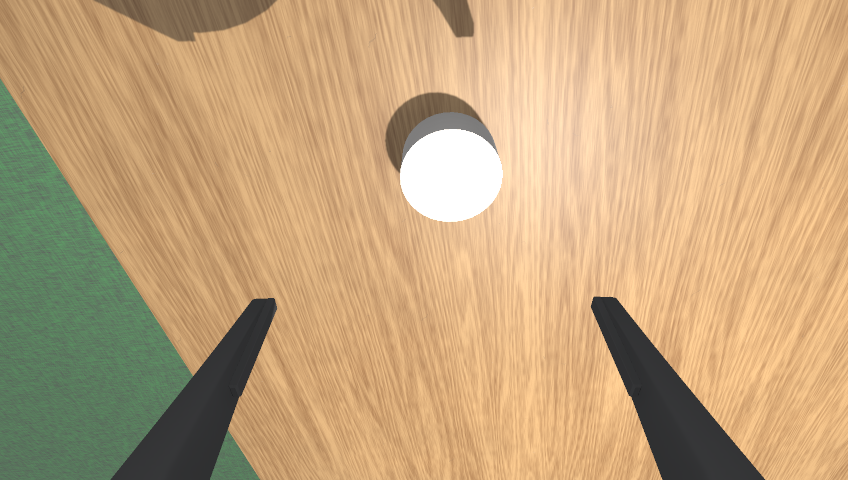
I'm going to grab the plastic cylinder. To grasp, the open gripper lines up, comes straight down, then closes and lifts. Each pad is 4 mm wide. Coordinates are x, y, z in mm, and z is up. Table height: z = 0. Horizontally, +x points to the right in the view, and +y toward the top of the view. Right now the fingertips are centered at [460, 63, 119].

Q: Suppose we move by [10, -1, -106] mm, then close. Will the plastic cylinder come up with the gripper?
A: Yes.

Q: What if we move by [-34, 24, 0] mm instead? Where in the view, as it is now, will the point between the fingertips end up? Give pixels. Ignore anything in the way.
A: [308, 234]

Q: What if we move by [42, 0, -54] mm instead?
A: [537, 211]
